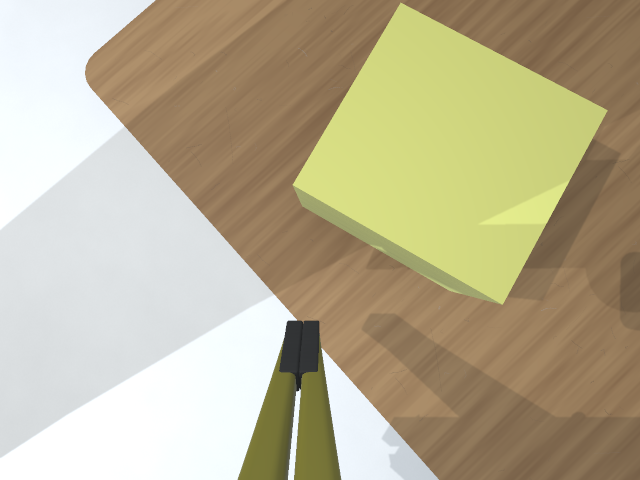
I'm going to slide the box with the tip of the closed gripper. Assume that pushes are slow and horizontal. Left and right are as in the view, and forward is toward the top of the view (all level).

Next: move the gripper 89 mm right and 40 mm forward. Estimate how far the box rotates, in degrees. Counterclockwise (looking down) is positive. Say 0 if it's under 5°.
28

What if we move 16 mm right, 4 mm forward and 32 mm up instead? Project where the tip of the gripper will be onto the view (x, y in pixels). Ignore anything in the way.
[346, 341]

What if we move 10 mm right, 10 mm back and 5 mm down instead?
[326, 349]

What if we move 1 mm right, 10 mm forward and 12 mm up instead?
[304, 310]

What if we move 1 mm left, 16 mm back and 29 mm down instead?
[306, 347]
